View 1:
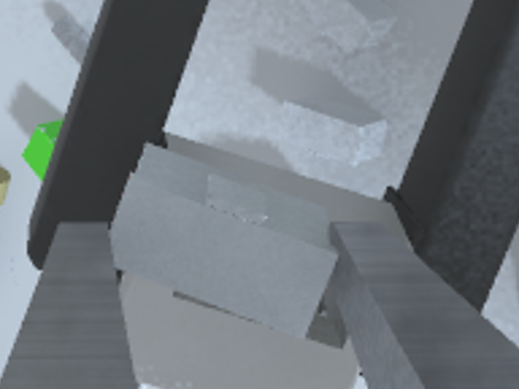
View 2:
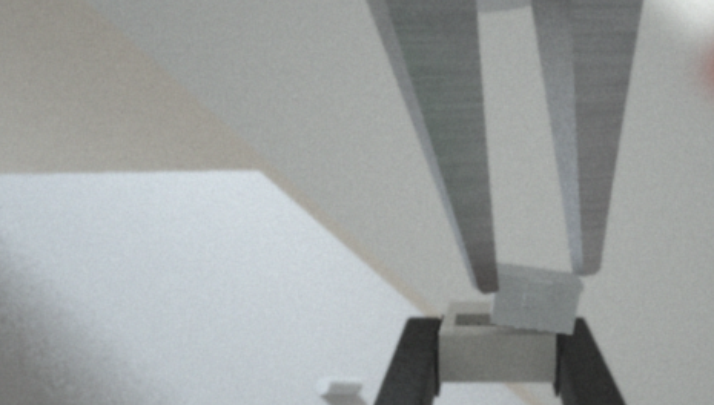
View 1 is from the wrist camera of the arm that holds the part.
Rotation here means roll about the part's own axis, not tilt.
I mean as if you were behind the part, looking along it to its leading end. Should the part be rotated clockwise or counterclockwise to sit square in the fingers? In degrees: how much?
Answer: counterclockwise, 18 degrees
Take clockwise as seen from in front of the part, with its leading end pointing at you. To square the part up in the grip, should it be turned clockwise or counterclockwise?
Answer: clockwise
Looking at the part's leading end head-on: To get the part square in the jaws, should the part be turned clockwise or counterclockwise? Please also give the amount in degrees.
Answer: clockwise, 18 degrees
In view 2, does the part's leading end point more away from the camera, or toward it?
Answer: away
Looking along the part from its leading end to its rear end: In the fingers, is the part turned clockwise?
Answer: no
